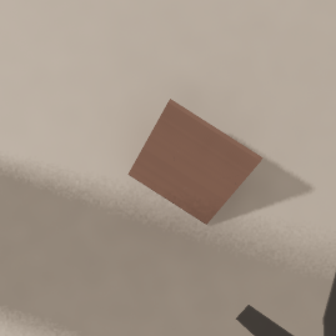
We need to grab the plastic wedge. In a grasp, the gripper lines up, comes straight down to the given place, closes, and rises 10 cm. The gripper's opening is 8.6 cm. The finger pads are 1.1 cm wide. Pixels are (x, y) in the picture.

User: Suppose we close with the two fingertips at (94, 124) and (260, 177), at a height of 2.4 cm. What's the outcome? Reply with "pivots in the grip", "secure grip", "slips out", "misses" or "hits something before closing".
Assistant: secure grip
